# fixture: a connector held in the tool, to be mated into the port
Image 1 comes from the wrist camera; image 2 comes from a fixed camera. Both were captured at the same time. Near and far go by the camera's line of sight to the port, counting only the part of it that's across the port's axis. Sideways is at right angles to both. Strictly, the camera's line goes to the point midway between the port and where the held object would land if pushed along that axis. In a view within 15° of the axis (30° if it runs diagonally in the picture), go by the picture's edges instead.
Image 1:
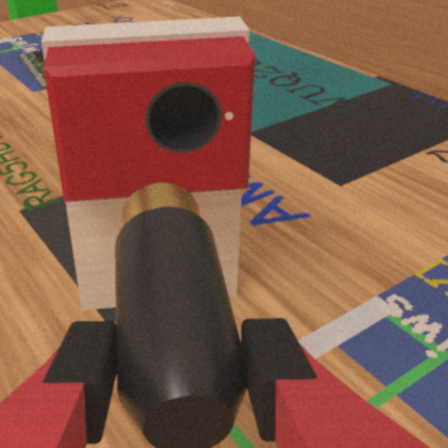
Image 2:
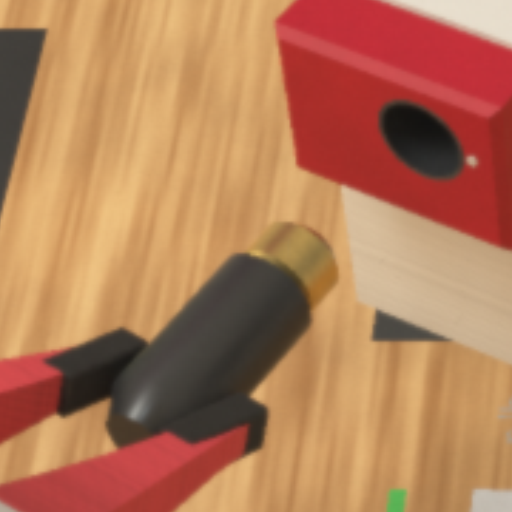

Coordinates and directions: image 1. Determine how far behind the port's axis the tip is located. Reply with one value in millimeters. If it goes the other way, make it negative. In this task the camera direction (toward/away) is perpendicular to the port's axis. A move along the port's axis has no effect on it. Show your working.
Image 1: tip at (159, 209), port at (183, 118)
Image 2: tip at (309, 247), port at (421, 140)
Let g be the gap along the axis, d the offset away from image 1's camera, and s the offset to the right in image 1
s ≈ -9.8 mm
In image 1 it looks 17.9 mm out along the axis: 0.43 g + 0.9 d + 0.07 s = 17.9
In image 2 it looks 29.2 mm out along the axis: 0.82 g + 0.43 d - 0.38 s = 29.2
Solving: g = 27.0 mm, d = 7.7 mm
So: +7.7
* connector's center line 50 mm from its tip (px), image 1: (184, 394)
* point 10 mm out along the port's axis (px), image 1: (188, 136)
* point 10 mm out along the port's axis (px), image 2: (392, 172)
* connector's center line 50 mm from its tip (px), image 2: (153, 421)
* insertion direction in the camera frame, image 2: [0.49, -0.65, 0.58]
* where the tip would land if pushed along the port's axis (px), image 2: (387, 159)
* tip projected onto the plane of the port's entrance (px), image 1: (151, 152)
